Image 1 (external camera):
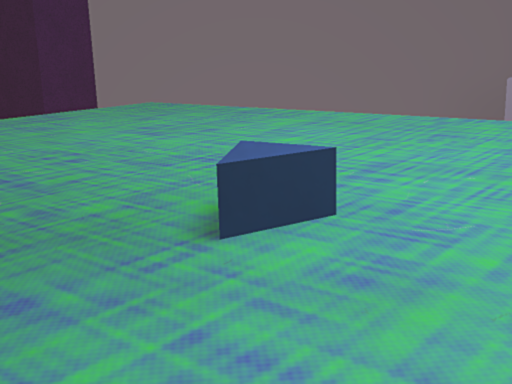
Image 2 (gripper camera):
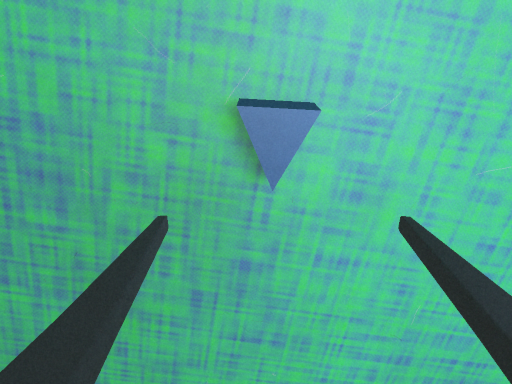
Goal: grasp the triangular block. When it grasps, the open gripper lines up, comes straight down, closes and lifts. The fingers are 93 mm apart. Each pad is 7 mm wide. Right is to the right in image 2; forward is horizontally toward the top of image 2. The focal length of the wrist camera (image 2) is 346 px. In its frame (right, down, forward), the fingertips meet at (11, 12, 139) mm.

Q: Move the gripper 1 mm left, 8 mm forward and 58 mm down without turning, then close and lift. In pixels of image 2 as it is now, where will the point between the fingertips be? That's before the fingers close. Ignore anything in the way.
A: (275, 159)

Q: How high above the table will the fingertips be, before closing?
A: 32 mm

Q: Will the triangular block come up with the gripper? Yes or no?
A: No
